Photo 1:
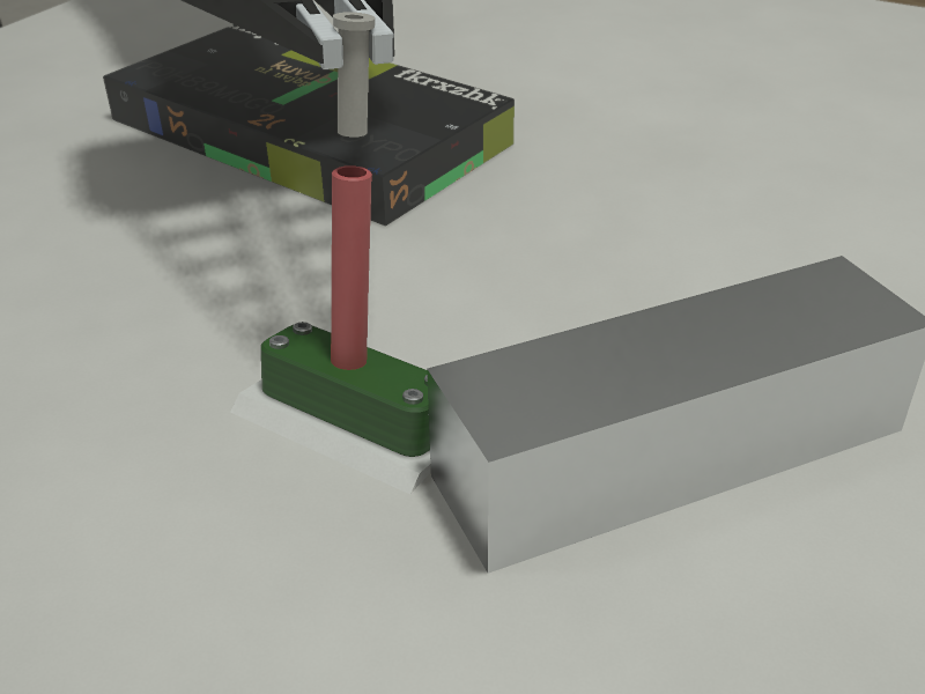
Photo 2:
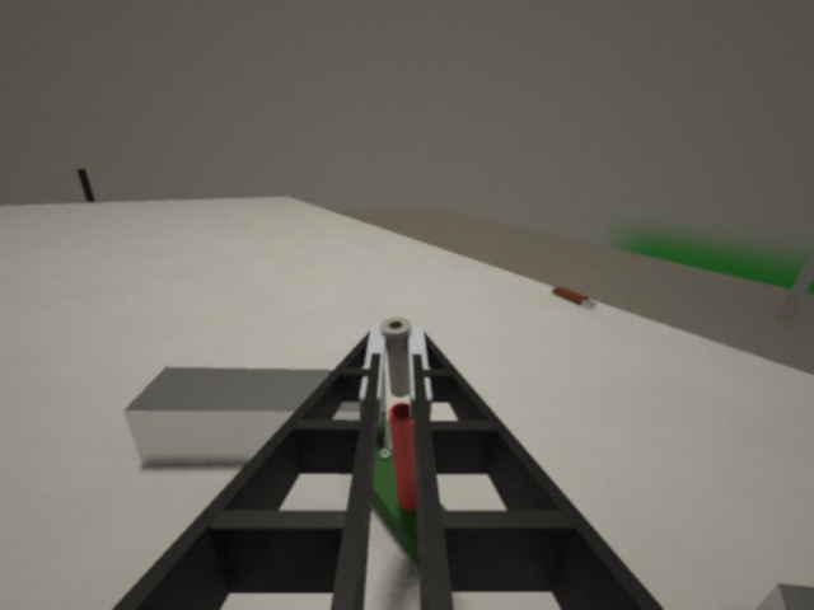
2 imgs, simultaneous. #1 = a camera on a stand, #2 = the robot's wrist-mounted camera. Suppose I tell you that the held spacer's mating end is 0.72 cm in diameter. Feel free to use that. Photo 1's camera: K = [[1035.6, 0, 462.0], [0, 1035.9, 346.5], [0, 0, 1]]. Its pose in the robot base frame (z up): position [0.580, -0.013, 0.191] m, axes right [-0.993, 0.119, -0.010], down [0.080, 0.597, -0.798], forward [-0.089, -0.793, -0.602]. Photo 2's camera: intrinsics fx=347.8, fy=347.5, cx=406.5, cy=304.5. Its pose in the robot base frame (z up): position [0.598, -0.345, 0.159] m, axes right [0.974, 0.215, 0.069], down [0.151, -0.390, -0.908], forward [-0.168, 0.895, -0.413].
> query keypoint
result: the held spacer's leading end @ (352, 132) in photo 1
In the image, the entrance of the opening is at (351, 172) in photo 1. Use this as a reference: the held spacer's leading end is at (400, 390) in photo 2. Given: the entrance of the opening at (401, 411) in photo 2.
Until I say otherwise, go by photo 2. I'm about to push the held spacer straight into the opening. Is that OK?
Yes. It's lined up and straight, so slide it straight in.
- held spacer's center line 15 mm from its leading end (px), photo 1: (353, 70)
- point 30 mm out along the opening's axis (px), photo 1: (353, 50)
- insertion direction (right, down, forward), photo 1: [-0.07, 0.86, 0.50]
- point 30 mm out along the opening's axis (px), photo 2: (396, 344)
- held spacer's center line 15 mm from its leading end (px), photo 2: (397, 356)
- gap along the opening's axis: 10.2 mm
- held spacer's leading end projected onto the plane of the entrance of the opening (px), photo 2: (401, 411)
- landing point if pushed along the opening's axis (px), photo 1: (351, 172)
